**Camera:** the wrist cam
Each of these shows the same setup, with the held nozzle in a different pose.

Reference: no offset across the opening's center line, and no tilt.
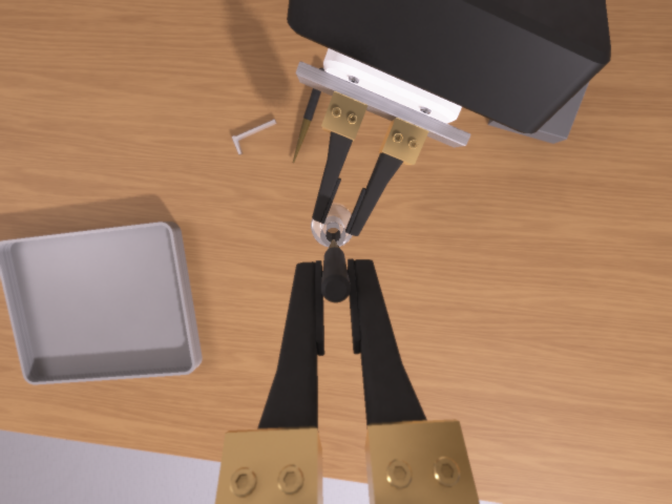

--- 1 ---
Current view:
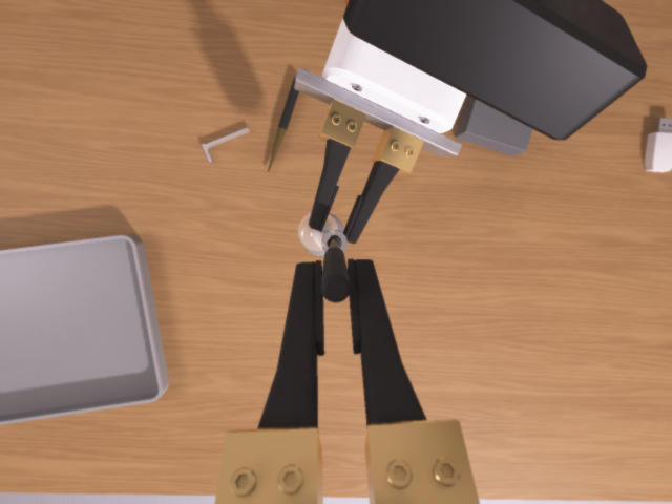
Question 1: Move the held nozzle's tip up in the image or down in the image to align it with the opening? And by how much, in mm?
Down, 3 mm
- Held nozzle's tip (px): (333, 240)

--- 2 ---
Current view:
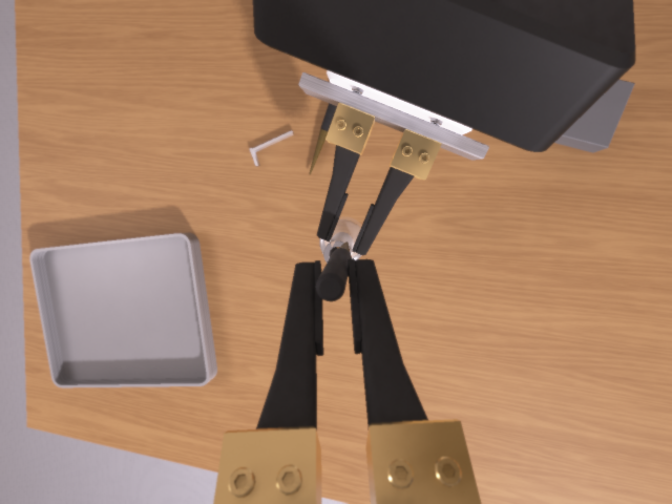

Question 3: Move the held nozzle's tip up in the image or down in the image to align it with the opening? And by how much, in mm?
Down, 6 mm
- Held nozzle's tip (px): (346, 243)

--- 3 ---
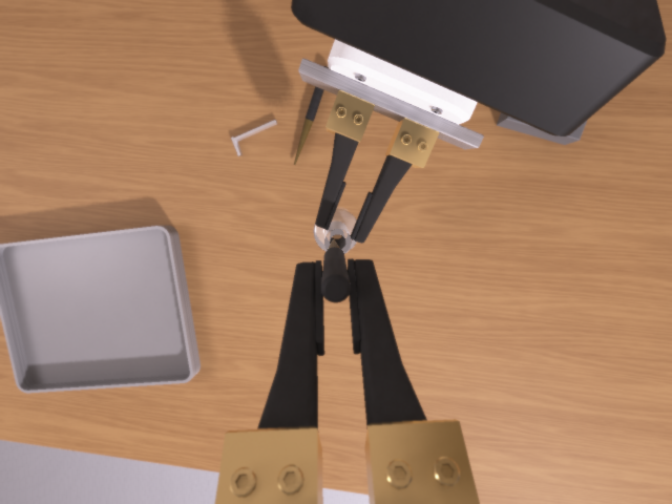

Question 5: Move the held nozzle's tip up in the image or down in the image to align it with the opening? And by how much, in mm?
Down, 2 mm
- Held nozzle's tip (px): (333, 240)

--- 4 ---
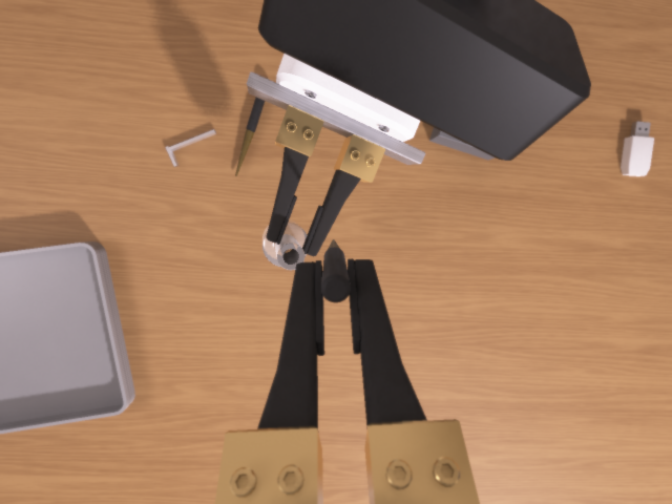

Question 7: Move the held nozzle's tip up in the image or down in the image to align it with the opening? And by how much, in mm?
Down, 8 mm
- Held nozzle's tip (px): (333, 240)

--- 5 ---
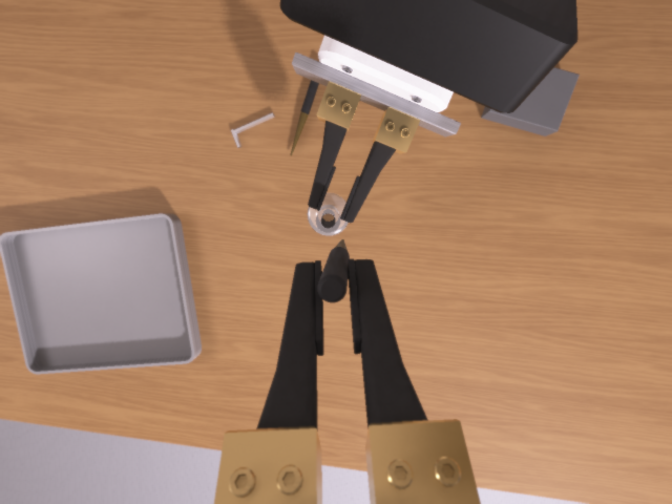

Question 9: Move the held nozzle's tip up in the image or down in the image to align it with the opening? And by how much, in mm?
Up, 6 mm
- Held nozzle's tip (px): (342, 240)

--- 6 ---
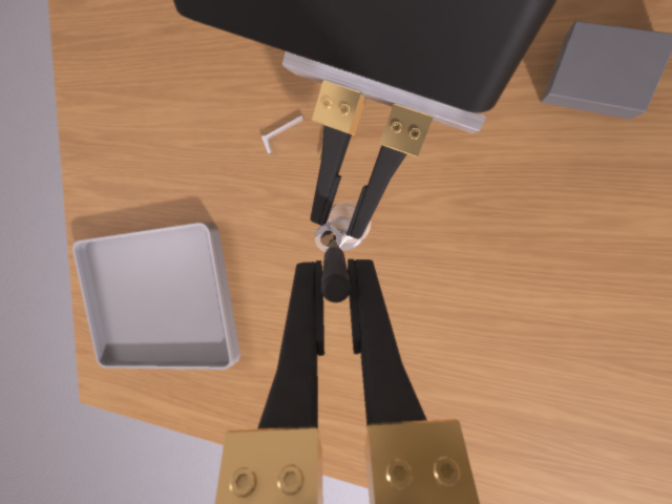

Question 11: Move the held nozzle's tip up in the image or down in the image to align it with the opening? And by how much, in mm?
0 mm
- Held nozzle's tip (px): (333, 240)

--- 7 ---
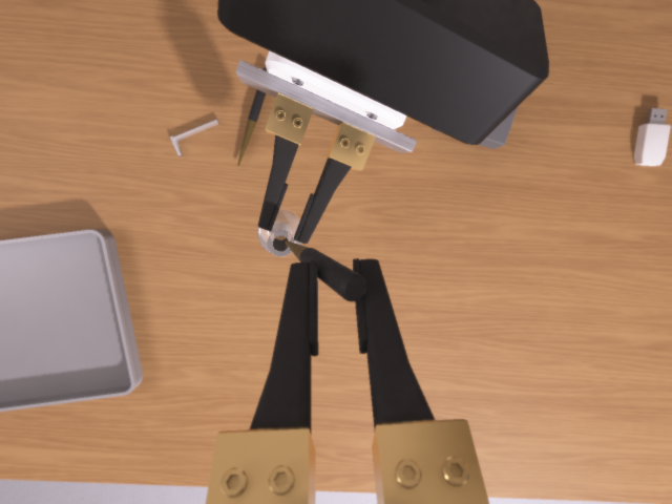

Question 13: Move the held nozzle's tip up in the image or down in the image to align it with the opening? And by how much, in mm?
Down, 3 mm
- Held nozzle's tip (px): (286, 242)
